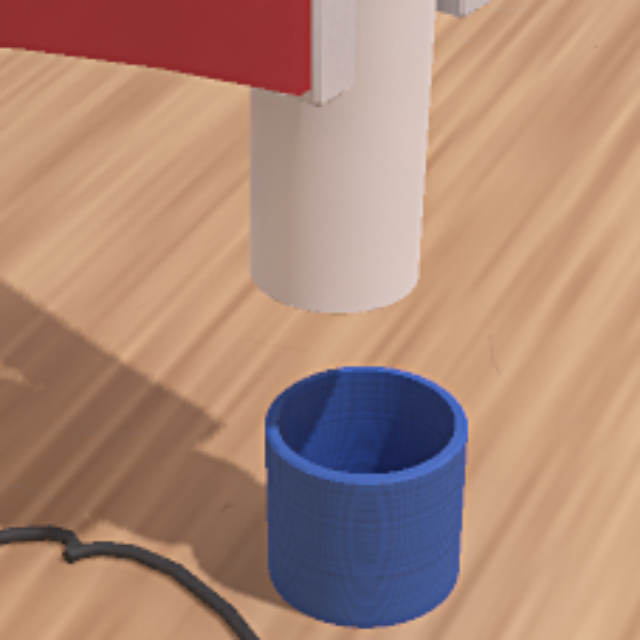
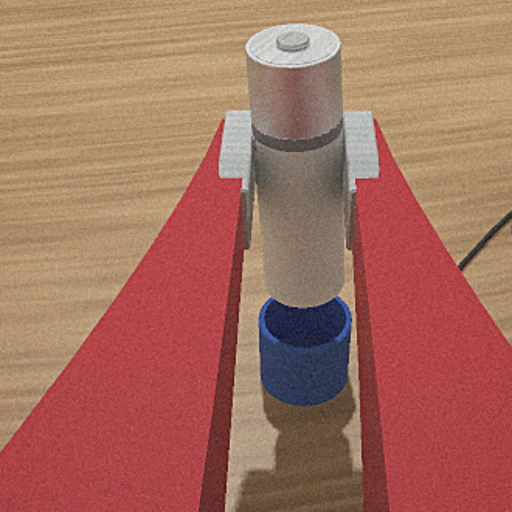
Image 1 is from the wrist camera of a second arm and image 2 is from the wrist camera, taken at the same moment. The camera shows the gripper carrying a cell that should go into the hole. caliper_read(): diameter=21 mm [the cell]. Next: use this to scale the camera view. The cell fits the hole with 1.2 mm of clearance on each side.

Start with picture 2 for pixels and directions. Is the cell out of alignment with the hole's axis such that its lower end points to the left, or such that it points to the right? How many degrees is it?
3 deg right
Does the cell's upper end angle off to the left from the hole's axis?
yes
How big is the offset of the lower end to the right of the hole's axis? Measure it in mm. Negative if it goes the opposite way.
0
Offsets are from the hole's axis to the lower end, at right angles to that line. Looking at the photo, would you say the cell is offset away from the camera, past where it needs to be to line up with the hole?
No
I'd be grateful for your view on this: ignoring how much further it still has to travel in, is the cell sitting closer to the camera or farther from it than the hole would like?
closer
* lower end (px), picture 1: (334,273)
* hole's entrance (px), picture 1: (366,420)
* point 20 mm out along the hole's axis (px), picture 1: (368,286)
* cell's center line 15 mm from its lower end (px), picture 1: (337,160)
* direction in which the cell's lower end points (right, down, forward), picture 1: [-0.04, 0.76, 0.64]
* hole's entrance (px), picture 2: (305,317)
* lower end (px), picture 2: (304,280)
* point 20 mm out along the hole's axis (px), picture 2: (306,265)
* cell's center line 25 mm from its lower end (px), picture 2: (301,207)
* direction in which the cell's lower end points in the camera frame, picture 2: [0.07, 0.89, 0.46]
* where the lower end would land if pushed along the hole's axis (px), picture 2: (303,331)
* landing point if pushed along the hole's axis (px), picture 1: (333,404)
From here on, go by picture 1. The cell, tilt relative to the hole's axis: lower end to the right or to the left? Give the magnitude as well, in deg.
1 deg left
